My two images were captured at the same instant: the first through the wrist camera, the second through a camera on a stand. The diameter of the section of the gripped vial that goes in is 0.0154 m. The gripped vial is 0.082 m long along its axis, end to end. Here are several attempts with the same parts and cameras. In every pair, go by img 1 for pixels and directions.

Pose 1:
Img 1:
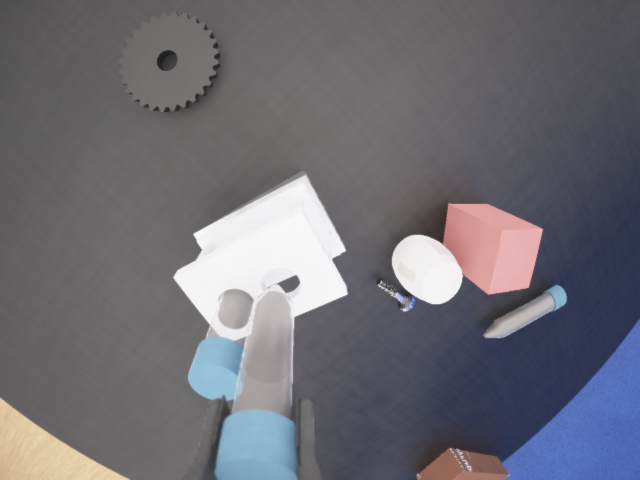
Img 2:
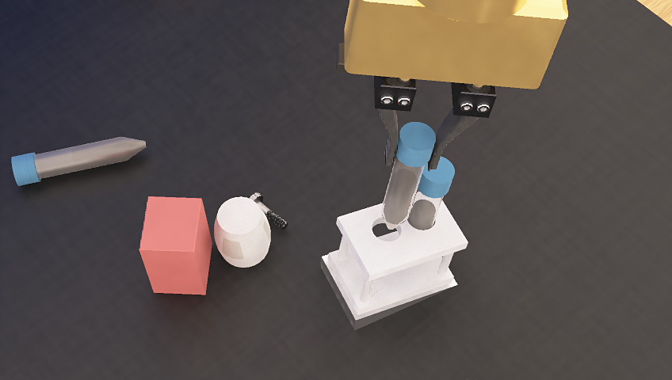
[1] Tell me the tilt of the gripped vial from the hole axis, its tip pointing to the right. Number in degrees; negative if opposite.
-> 0

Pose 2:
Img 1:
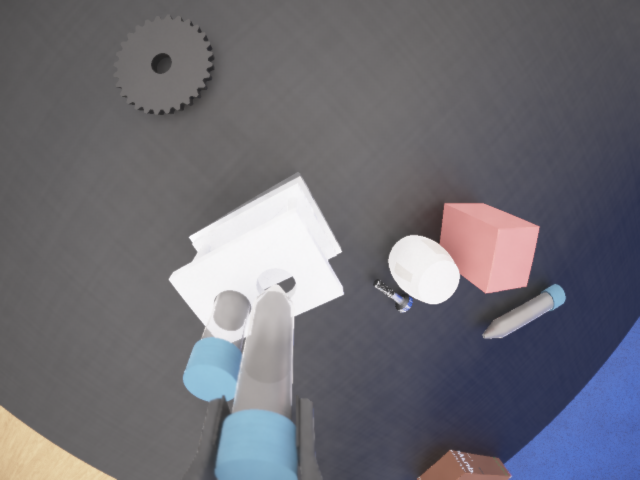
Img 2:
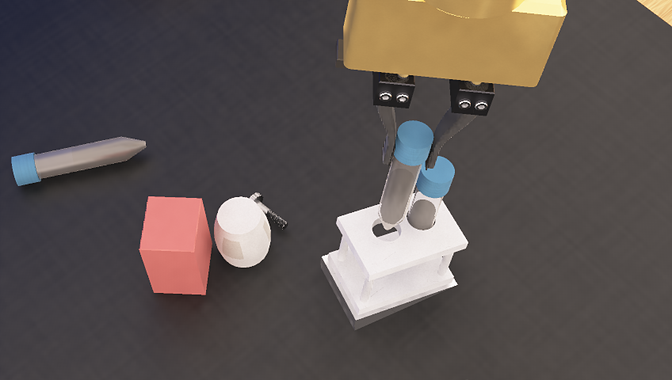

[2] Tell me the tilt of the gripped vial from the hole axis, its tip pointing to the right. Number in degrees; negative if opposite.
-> 0

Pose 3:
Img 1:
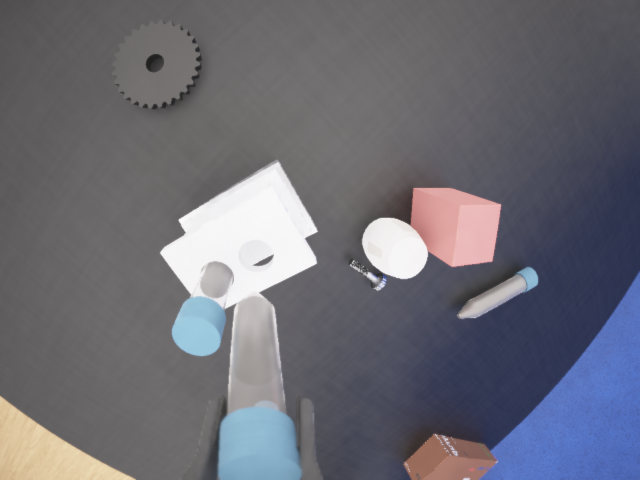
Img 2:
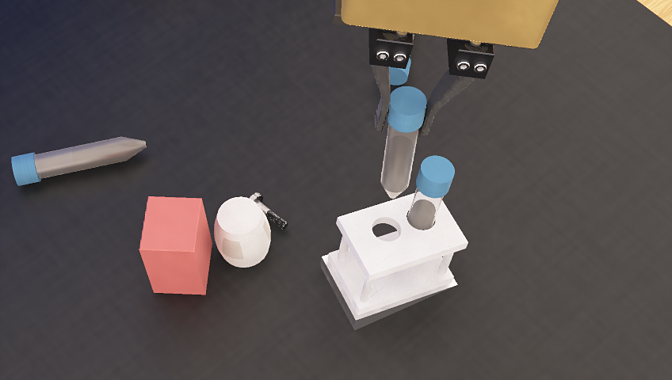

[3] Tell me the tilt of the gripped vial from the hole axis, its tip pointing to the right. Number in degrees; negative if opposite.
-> -4
